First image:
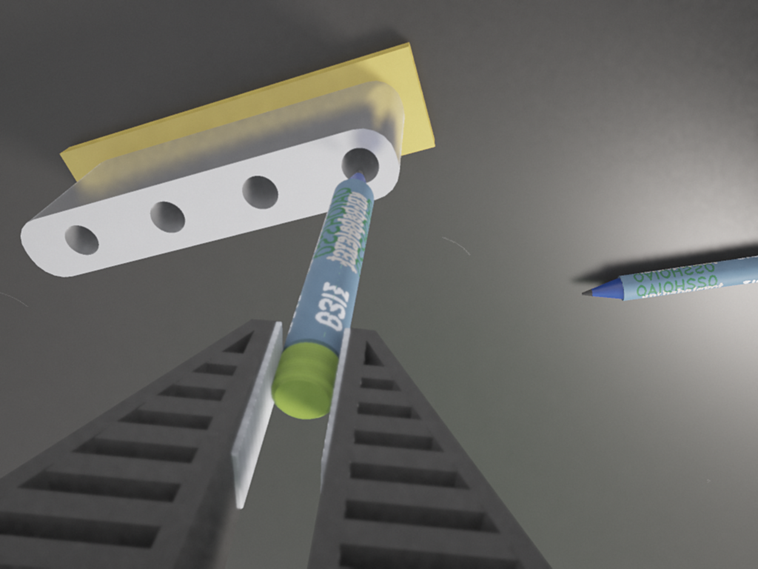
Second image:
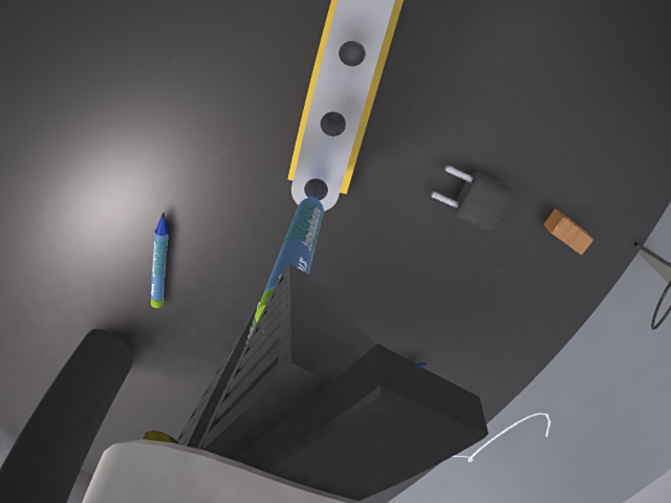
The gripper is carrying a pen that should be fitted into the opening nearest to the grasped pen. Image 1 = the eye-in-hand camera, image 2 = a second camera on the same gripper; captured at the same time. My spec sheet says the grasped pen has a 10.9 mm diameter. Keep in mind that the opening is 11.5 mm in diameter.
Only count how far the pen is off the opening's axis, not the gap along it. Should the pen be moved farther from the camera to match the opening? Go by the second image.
No
